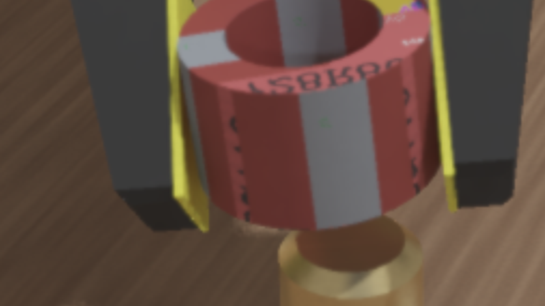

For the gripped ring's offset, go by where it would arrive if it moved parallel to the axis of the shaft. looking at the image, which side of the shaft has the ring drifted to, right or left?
left

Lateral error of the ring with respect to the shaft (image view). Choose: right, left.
Left

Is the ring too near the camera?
No

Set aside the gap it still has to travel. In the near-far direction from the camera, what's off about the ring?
It's too far from the camera.

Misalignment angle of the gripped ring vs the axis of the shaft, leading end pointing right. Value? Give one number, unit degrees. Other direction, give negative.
5

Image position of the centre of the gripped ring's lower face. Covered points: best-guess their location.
(320, 160)

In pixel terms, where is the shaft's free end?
(350, 239)

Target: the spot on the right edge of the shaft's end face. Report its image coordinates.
(405, 238)

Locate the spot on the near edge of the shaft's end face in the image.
(351, 272)

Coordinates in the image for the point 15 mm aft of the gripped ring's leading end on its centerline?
(305, 44)

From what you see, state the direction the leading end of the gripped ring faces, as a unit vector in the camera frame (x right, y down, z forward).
[0.12, 0.88, 0.46]

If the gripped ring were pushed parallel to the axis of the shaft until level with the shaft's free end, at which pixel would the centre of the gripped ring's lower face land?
(322, 220)

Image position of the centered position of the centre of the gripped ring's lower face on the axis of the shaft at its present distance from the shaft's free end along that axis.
(349, 178)
